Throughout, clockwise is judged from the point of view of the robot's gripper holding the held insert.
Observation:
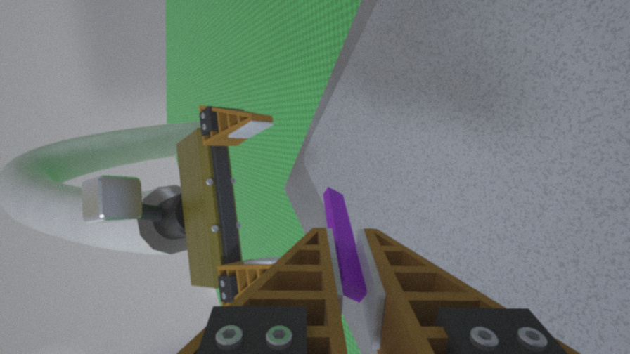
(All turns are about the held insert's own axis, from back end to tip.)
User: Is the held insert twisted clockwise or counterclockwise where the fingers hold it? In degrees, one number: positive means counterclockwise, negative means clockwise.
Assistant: -29
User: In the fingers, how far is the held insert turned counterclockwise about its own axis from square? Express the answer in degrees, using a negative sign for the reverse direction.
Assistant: -29
